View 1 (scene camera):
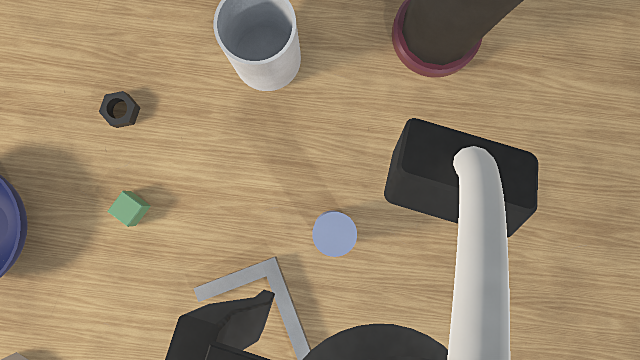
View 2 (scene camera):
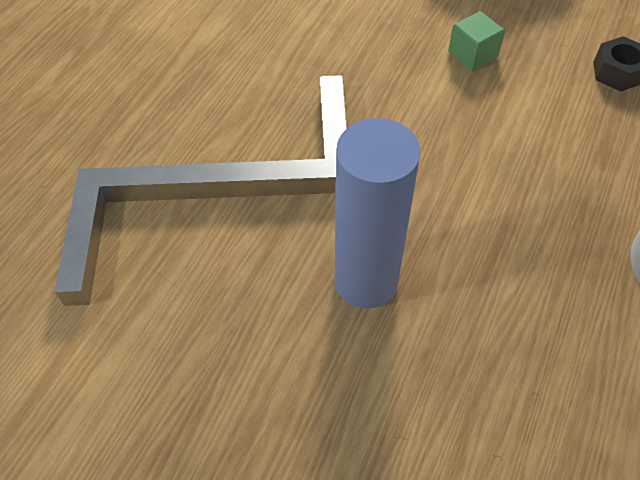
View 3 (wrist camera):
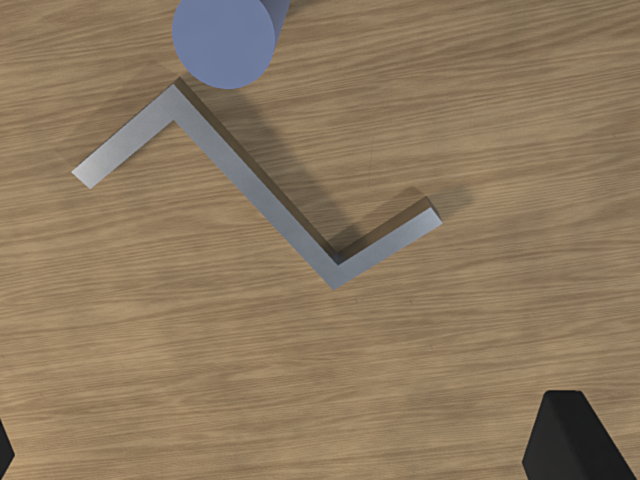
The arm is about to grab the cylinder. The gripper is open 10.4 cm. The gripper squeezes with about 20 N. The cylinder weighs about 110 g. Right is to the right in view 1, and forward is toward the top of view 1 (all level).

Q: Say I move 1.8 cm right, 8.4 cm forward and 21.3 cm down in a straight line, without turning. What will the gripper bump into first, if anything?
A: Nothing
